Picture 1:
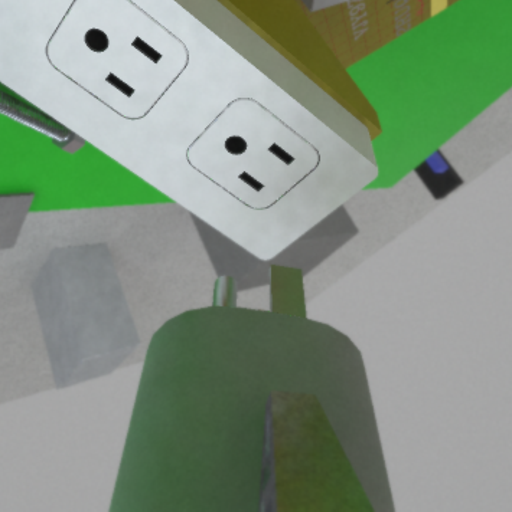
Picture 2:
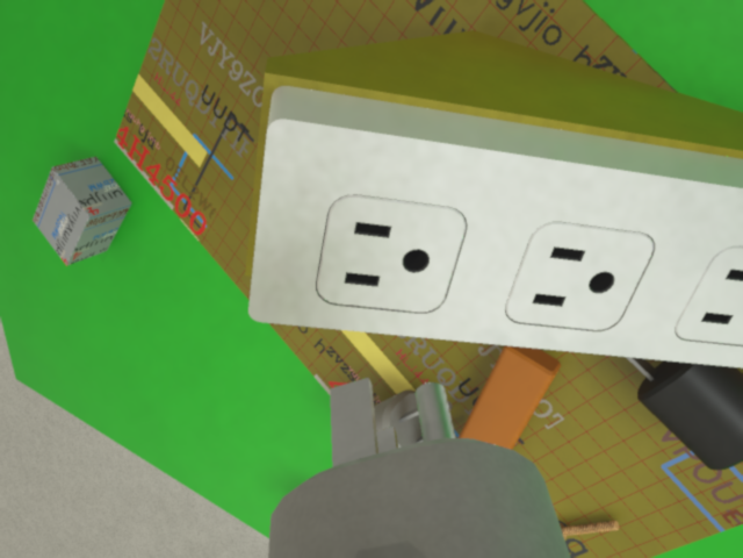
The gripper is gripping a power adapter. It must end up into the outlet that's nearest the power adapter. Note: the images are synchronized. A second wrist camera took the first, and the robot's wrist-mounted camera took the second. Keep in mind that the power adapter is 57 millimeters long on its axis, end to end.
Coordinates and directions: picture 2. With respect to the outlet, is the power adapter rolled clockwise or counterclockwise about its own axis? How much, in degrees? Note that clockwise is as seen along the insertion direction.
30.0 degrees counterclockwise
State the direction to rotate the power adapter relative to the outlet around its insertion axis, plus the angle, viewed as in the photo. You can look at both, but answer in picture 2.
clockwise, 30.0°
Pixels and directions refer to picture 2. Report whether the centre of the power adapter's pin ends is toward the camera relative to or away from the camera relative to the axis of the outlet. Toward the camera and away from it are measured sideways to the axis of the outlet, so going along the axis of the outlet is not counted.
Toward
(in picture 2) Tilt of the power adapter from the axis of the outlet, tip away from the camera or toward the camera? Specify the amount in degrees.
4.7 degrees toward
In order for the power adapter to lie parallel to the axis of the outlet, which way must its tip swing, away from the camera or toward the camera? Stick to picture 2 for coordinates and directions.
Away
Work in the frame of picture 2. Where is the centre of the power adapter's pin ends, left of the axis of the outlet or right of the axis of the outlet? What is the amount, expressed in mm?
4.3 mm left
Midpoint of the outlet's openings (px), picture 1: (252,157)
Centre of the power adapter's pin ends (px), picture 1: (254,287)
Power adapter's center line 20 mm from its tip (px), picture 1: (253,369)
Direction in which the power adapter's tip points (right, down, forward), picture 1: [0.06, -0.50, 0.86]
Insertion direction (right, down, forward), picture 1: [0.11, -0.56, 0.82]
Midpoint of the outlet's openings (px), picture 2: (390,258)
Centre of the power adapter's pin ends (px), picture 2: (394,400)
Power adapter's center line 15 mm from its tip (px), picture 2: (405,482)
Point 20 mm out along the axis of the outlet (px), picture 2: (402,311)
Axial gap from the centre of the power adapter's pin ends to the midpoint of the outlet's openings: 44.8 mm
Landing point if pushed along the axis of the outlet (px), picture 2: (369,256)
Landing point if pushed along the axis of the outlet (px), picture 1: (264,166)
